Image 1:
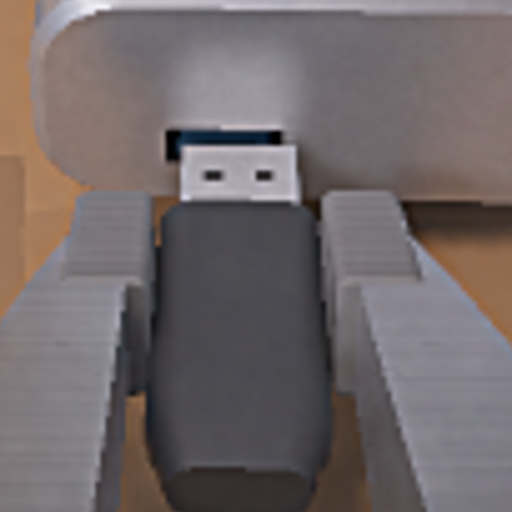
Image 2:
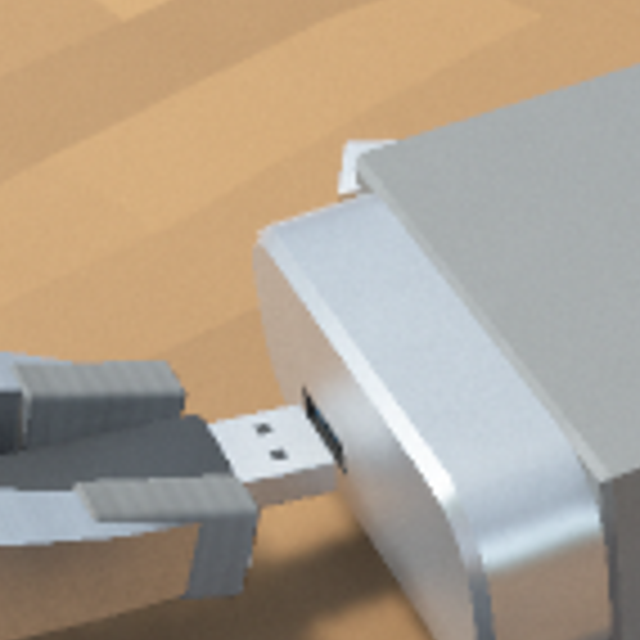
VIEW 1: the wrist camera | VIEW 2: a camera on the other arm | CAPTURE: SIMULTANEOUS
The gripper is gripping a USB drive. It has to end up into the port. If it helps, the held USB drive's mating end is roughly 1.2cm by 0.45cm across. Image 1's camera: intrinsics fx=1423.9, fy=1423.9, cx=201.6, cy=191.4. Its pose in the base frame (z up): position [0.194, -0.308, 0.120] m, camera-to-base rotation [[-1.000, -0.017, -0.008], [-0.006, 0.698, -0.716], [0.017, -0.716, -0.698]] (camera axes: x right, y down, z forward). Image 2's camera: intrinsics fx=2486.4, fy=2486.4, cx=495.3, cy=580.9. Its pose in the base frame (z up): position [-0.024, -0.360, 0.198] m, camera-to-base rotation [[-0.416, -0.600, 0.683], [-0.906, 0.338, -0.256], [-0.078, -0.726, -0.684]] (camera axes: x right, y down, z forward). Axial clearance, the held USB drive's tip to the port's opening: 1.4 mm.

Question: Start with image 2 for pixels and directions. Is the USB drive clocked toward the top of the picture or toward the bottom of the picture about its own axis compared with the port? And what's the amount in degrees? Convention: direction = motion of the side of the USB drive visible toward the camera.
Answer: up, 1°
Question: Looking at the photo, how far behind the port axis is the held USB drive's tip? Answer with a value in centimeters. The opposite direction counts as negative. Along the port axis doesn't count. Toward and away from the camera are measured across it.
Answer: -0.08
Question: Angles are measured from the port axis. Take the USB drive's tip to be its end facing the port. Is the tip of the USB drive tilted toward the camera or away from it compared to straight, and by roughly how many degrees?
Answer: Away from the camera, 4°
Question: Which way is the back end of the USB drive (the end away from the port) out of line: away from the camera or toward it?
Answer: Toward it
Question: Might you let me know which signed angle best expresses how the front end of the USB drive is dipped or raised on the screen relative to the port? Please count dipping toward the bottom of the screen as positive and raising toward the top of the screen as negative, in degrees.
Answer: +6°
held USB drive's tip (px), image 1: [239, 161]
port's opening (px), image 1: [223, 147]
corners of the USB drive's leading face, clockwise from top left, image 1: [182, 143], [296, 144], [294, 179], [183, 177]
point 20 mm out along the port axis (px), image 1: [224, 286]
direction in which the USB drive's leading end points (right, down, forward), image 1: [0.02, -0.60, 0.80]
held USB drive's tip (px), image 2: [318, 447]
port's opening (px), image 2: [324, 430]
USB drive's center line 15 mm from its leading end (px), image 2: [193, 475]
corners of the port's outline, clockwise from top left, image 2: [301, 383], [342, 444], [347, 478], [306, 417]
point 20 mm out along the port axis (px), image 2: [160, 487]
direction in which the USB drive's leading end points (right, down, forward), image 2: [0.92, -0.23, 0.33]
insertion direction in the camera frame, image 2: [0.91, -0.34, 0.26]
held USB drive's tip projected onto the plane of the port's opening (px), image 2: [330, 443]
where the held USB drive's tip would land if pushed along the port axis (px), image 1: [238, 152]
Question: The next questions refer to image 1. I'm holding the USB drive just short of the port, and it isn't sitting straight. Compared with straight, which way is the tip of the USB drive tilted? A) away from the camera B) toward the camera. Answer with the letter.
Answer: A
